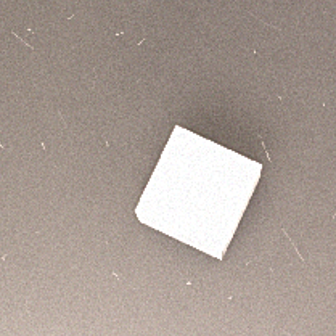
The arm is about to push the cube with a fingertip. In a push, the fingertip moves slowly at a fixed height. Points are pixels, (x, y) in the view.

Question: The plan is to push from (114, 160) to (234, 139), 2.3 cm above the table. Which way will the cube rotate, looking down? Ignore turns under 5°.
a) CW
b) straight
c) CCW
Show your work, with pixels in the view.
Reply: In the view, it goes mostly right.
The center of mass is at (199, 194).
The push's line passes above the center of mass.
Pushing right, above the center of mass, turns it clockwise.
Answer: a
